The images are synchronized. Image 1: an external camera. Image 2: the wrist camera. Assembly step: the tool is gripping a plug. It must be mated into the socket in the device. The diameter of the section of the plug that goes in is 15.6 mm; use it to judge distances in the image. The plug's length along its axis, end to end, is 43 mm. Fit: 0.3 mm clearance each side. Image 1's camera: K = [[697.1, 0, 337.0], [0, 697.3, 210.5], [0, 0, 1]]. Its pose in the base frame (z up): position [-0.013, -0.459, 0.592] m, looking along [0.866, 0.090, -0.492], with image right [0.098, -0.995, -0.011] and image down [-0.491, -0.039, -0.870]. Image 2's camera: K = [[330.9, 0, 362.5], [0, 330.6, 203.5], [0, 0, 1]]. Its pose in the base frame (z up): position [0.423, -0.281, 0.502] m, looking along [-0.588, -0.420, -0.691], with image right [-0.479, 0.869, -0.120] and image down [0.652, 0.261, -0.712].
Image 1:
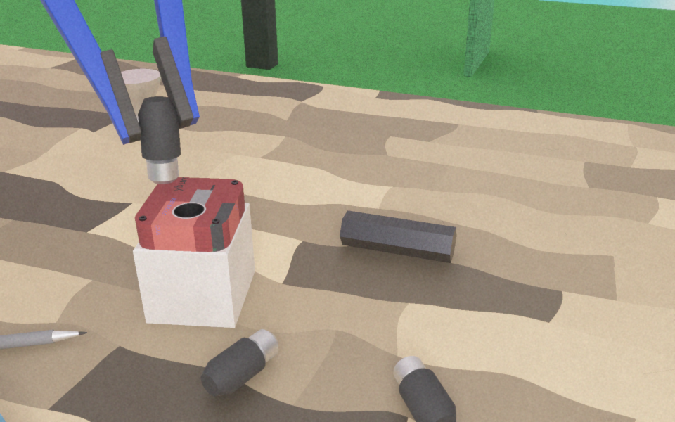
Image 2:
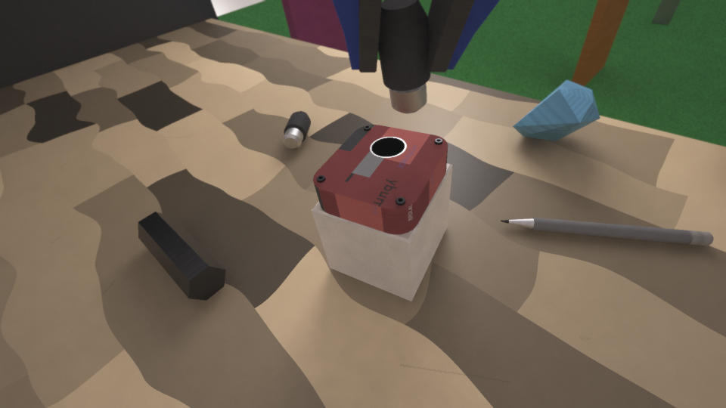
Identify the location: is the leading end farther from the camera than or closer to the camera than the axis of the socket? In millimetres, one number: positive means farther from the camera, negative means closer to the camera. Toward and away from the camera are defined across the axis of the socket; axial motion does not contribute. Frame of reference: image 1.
-2

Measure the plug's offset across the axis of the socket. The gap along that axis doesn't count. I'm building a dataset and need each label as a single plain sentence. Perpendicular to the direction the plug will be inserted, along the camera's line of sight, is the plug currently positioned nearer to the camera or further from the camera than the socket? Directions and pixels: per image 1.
It is positioned nearer to the camera.

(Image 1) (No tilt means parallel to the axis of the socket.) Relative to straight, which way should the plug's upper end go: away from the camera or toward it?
Its upper end should go toward the camera.

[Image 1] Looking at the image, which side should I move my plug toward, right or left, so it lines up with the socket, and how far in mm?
Right, 11 mm

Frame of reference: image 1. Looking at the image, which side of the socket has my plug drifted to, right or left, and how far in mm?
Left, 11 mm
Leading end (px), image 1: [163, 180]
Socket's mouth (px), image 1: [189, 210]
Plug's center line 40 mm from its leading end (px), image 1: [157, 104]
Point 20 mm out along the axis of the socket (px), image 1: [184, 177]
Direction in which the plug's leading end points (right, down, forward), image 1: [-0.01, 0.93, 0.37]
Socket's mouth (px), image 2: [388, 146]
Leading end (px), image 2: [409, 106]
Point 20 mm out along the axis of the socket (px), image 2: [385, 109]
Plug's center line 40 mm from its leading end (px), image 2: [399, 10]
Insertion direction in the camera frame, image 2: [0.12, 0.71, 0.69]
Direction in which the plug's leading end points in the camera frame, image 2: [0.19, 0.62, 0.76]
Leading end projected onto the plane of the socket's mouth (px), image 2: [410, 144]
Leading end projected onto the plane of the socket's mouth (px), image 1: [168, 214]
